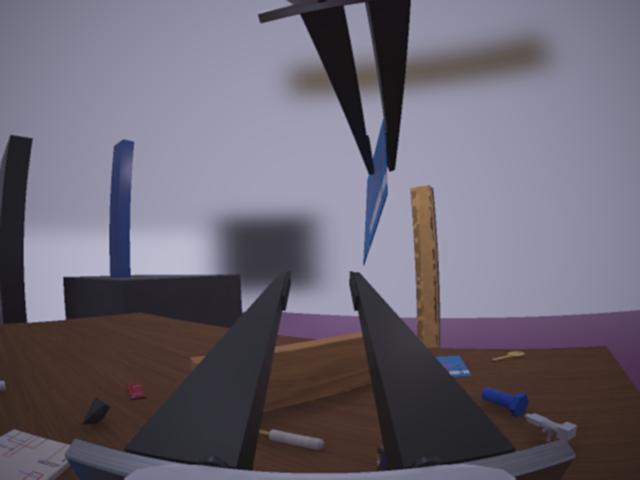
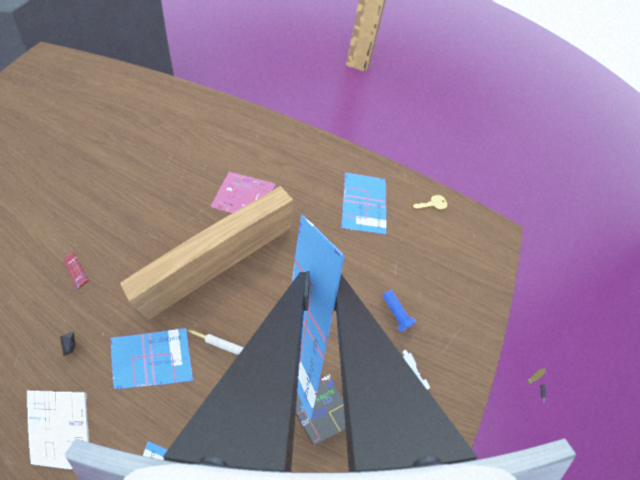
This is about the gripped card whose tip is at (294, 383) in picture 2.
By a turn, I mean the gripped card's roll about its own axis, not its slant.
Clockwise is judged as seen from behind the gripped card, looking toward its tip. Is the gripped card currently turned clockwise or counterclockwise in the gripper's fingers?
counterclockwise
